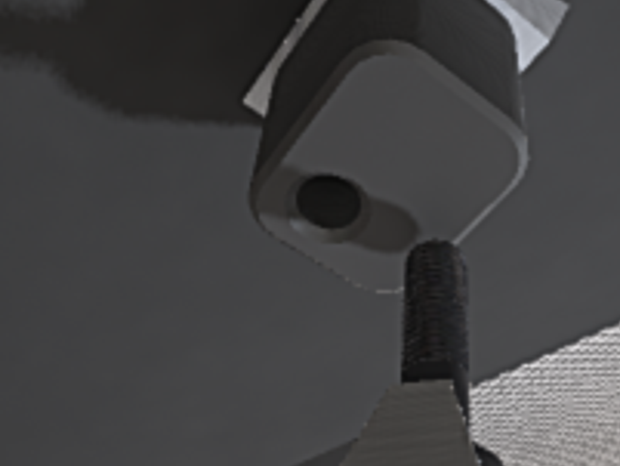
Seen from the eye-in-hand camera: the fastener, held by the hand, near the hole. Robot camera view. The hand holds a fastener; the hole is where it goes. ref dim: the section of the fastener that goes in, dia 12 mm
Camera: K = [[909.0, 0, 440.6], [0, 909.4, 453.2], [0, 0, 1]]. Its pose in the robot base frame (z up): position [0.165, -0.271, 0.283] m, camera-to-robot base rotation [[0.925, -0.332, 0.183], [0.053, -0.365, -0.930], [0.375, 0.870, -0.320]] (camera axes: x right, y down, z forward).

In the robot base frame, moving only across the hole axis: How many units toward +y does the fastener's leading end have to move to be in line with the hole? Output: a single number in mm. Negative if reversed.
7.2
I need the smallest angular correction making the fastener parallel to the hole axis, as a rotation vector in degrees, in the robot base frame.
[0, 0, 0]
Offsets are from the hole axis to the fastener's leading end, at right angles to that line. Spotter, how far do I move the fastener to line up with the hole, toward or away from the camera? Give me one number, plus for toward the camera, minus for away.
+6.6 mm
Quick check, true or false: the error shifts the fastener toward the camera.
False
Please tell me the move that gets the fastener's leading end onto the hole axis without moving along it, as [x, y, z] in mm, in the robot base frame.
[-18.0, 7.2, -10.1]
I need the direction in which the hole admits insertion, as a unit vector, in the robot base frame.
[0.37, -0.31, -0.88]
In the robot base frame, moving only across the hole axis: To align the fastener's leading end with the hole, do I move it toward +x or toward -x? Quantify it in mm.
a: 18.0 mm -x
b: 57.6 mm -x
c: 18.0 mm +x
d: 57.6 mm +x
a
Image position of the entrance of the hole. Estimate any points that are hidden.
(328, 209)
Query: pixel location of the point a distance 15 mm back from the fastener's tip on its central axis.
(435, 316)
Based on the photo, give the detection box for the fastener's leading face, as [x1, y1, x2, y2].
[405, 238, 465, 286]
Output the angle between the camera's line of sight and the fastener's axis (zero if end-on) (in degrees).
39
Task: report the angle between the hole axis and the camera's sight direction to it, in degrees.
36
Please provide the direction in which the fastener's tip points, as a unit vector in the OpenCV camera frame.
[0.00, -0.77, 0.63]
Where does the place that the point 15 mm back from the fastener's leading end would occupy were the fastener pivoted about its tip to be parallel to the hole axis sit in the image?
(435, 316)
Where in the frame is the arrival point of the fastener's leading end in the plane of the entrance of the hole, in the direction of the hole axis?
(435, 246)
